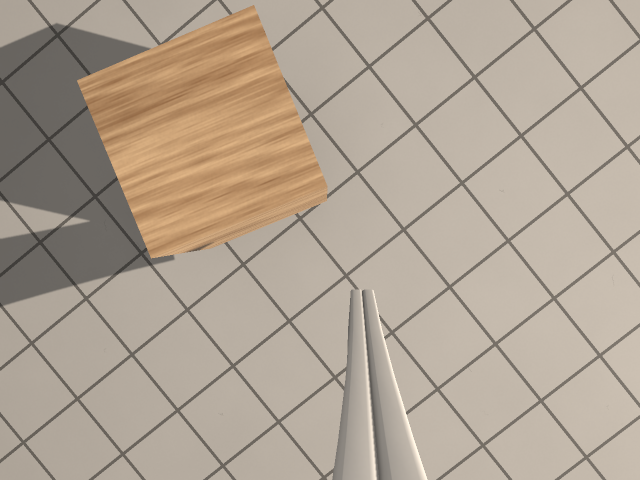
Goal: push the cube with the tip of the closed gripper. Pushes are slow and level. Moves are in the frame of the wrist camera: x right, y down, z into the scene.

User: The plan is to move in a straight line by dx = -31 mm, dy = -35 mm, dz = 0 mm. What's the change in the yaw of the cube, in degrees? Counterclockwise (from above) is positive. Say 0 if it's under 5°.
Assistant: 0

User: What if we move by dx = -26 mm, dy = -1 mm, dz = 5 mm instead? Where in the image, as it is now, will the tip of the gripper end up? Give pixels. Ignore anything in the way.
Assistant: (271, 300)

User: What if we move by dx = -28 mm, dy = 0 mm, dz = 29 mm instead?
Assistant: (275, 292)

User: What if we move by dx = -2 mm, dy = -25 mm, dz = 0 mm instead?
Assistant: (352, 219)
